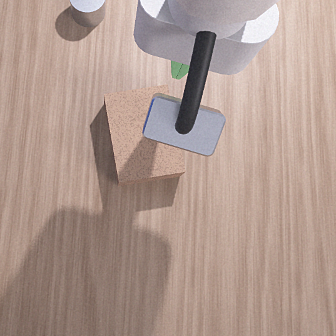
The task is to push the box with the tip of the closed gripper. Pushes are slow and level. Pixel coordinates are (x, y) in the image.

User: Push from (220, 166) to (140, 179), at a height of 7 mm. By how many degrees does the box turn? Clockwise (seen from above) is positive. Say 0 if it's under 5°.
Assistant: 39
